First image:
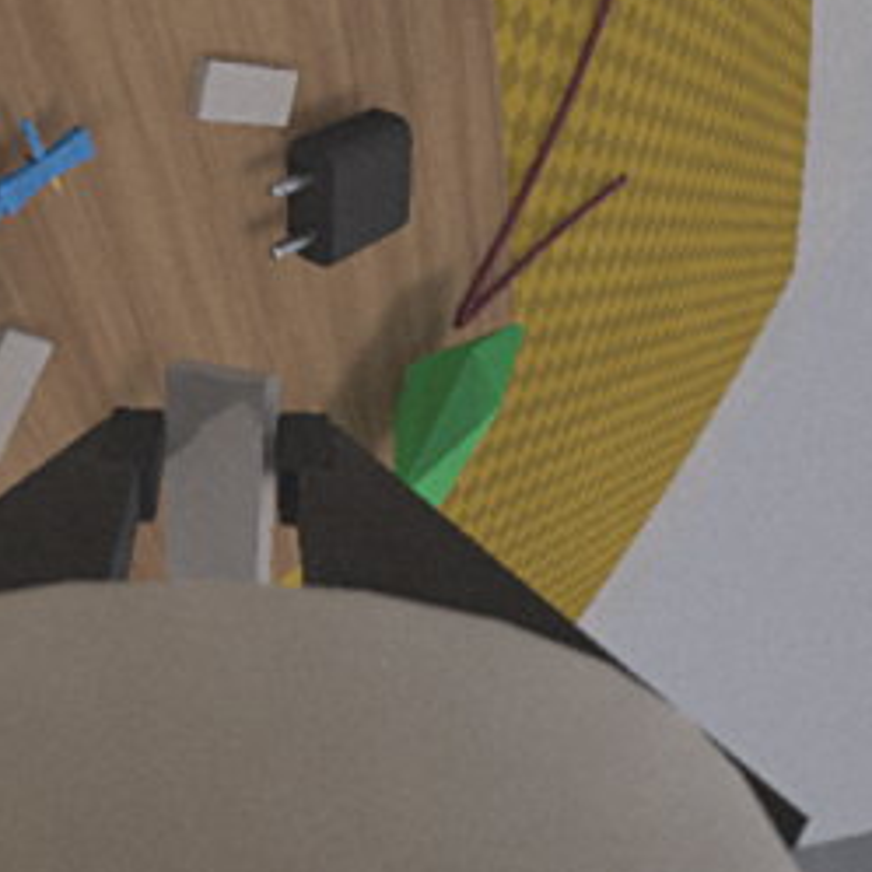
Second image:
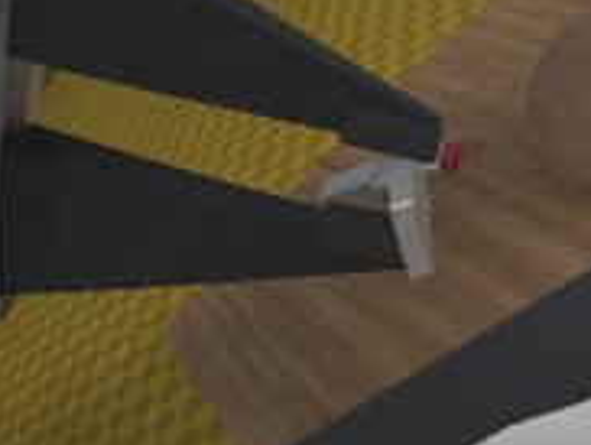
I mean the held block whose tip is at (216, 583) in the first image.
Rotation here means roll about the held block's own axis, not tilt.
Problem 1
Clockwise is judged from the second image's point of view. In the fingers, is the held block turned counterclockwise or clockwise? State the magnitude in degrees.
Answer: Counterclockwise, 26 deg
